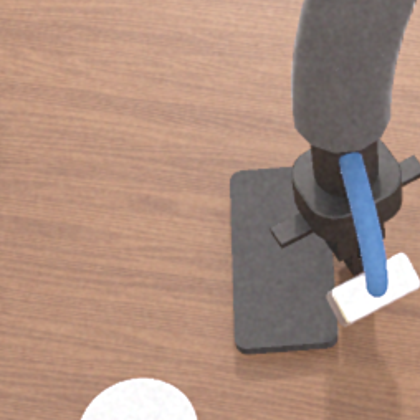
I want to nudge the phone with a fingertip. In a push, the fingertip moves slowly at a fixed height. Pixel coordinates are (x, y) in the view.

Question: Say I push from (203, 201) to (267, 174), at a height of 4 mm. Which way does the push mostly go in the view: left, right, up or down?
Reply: right

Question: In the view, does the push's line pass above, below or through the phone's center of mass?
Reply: Above it

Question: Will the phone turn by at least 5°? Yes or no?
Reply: Yes
